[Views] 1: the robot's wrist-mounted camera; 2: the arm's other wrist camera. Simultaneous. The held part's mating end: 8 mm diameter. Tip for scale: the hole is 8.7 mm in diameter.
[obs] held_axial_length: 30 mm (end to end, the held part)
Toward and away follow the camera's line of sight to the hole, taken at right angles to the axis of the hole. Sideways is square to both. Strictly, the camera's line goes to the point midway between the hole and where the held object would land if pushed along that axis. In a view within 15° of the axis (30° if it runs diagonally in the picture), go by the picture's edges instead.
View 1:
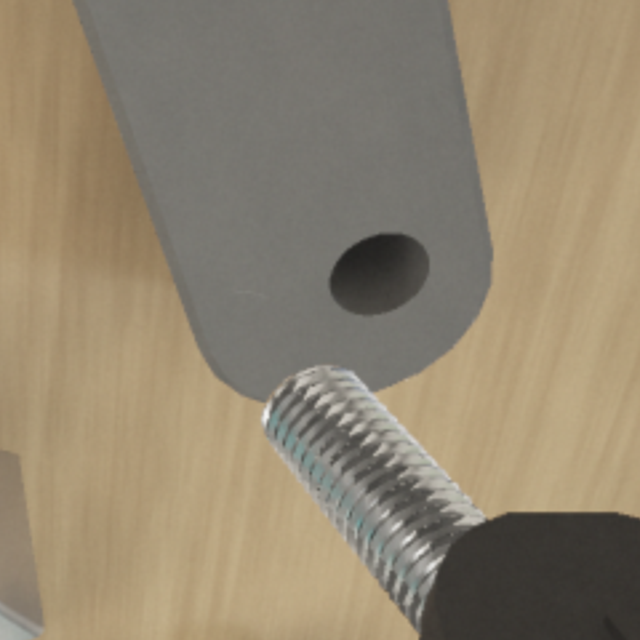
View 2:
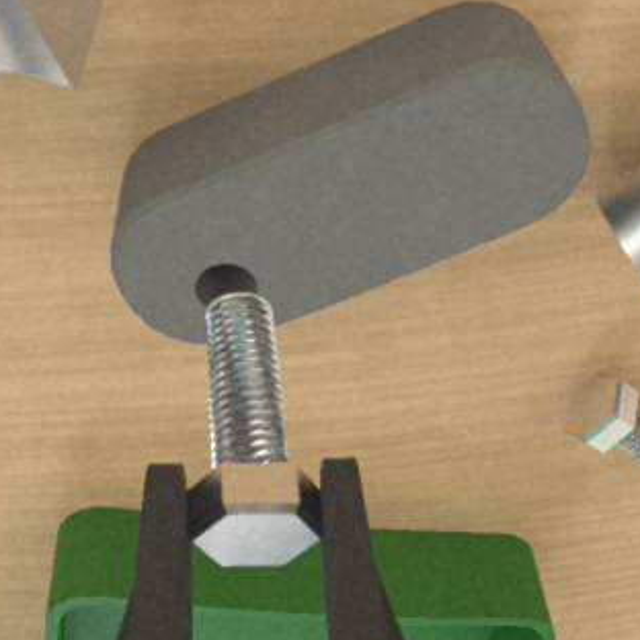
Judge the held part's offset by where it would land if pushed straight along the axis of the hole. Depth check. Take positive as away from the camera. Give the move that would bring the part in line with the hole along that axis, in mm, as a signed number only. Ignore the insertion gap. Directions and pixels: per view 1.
+9
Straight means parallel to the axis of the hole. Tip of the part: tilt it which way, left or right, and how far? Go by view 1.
11° to the right
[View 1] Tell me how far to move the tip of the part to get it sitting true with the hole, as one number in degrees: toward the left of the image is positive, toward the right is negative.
-11°
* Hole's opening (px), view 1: (379, 275)
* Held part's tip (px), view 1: (308, 405)
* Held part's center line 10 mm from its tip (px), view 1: (379, 489)
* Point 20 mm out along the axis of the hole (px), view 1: (463, 414)
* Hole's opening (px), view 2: (226, 288)
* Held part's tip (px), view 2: (239, 312)
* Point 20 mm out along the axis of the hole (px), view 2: (226, 385)
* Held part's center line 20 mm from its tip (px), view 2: (250, 457)
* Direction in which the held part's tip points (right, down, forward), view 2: [-0.10, -0.59, 0.80]
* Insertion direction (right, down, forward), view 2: [-0.06, -0.42, 0.91]
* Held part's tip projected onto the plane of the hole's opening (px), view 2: (238, 211)
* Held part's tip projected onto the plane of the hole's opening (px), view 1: (240, 254)
